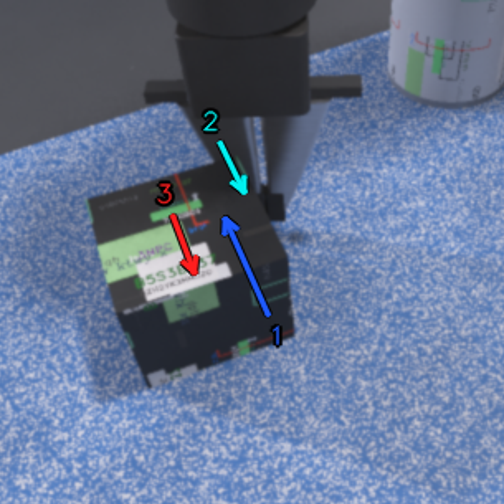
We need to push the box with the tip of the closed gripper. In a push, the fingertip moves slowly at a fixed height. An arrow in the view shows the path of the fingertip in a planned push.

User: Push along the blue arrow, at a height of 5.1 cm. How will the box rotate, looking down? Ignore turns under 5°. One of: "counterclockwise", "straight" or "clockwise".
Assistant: counterclockwise
